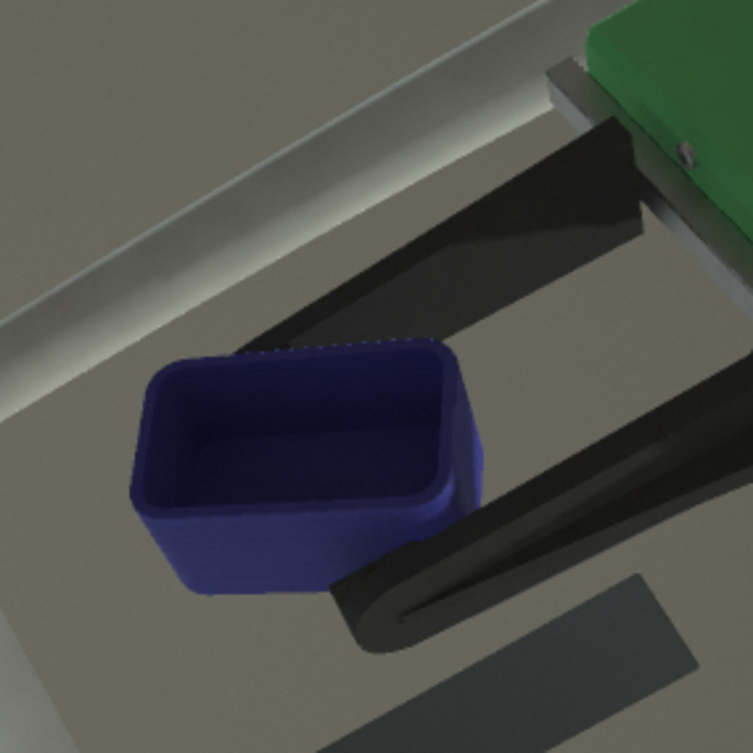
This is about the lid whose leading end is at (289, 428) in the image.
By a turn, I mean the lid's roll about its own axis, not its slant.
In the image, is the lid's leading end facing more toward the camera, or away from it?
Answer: toward
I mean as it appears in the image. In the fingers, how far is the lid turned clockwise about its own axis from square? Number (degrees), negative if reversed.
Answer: +31.1
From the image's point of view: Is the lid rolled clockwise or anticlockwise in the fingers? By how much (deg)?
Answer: clockwise, 31.1°
